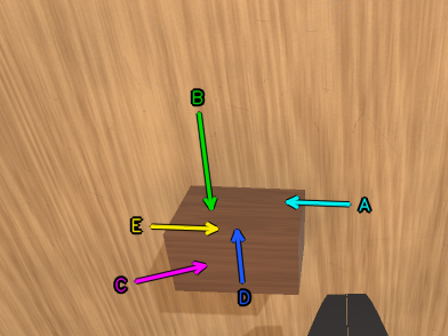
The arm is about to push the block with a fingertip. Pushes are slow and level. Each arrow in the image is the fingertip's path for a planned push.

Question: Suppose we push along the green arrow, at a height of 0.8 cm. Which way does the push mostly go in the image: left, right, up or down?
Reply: down

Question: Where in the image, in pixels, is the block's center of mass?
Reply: [242, 238]

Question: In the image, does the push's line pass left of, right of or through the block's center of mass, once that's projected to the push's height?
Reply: Left of it

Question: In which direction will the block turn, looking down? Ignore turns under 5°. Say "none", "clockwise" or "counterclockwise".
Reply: counterclockwise
